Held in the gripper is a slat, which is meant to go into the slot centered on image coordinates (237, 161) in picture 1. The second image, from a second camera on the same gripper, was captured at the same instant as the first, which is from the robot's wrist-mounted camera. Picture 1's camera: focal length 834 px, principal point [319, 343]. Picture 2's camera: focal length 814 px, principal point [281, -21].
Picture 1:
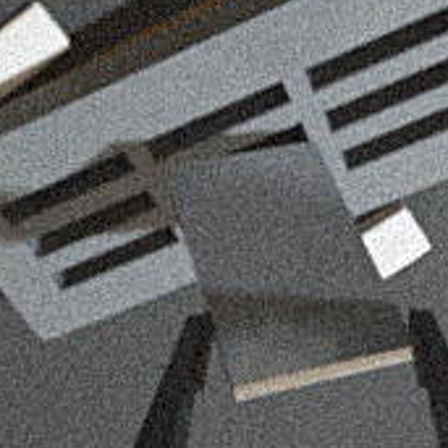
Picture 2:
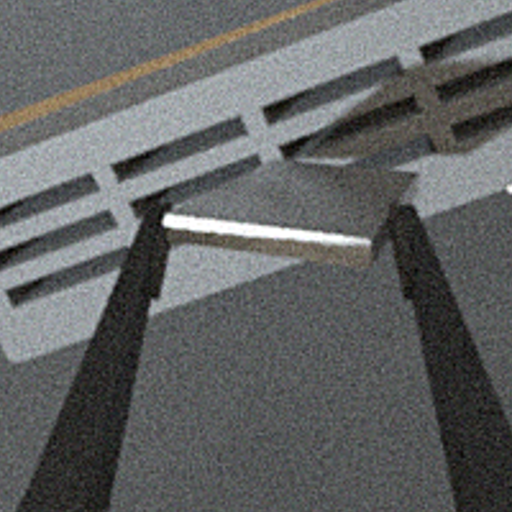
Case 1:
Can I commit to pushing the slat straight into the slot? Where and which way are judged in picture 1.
No. Tilt the slat's tail end 15.9° to the left and 14.0° toward the viewer, pivoting on its leading end. Roll it 22.7° anticlockwise, as seen from its tail end. Shift the slat 1.0 mm to the left and 6.4 mm away from the viewer. Then slide it straight in.
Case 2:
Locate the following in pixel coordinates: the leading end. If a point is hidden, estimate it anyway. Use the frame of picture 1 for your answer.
[241, 161]
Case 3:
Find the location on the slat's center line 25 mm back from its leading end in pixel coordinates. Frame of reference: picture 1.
[269, 230]
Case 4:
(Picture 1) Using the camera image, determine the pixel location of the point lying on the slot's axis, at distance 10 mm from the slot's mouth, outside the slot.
[236, 178]
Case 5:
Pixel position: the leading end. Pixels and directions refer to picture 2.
[344, 175]
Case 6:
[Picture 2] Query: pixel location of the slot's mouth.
[349, 130]
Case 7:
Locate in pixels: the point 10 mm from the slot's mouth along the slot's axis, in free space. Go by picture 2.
[351, 146]
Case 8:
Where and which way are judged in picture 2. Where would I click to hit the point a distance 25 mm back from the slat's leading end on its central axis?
[321, 194]
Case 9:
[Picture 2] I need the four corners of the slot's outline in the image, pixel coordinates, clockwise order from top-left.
[278, 146], [413, 95], [421, 114], [286, 165]
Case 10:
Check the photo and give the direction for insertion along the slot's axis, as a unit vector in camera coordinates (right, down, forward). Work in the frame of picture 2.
[0.04, -0.21, 0.98]
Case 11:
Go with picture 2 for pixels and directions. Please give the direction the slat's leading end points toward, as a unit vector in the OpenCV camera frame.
[0.29, 0.06, 0.96]
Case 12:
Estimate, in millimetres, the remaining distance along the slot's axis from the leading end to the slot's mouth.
13.4 mm
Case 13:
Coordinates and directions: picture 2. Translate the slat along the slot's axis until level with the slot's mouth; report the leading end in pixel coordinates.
[343, 152]
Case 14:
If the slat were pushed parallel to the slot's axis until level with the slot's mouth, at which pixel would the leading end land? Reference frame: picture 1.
[242, 138]
